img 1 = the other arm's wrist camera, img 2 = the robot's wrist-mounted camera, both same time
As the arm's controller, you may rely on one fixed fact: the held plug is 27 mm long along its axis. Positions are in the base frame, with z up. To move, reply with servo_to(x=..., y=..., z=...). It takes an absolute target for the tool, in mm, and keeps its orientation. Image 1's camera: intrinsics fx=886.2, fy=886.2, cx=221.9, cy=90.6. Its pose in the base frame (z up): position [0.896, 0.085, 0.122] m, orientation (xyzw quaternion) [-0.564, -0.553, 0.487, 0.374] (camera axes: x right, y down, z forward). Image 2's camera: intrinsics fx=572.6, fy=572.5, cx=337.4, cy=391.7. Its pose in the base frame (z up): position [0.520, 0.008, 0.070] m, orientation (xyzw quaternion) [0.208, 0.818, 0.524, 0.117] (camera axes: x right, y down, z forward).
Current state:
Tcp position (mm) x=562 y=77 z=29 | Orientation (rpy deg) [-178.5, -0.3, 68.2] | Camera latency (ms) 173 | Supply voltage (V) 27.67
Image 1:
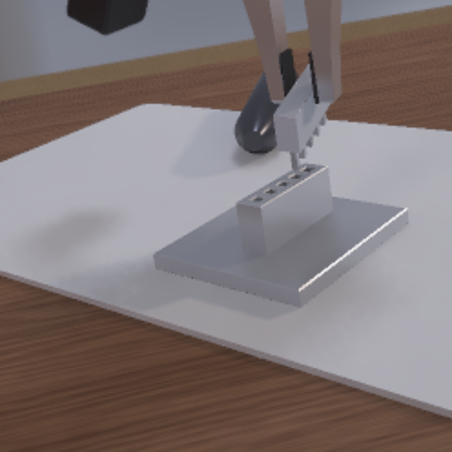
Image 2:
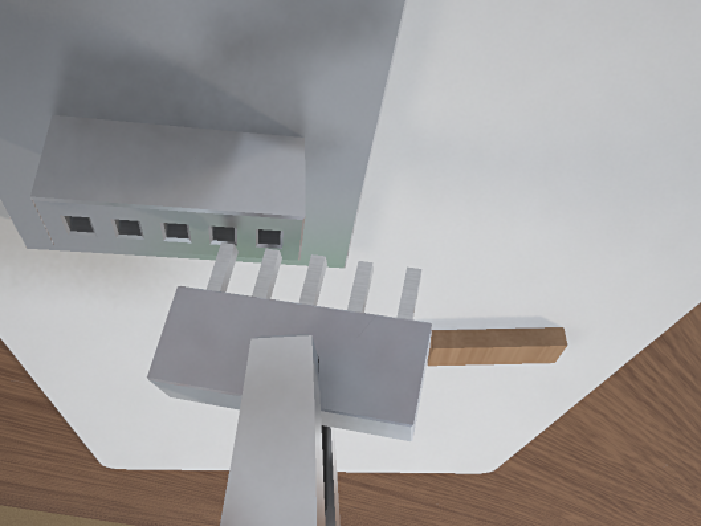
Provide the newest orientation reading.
[-178.5, -0.3, 68.2]
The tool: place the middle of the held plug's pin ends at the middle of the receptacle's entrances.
servo_to(x=584, y=66, z=22)
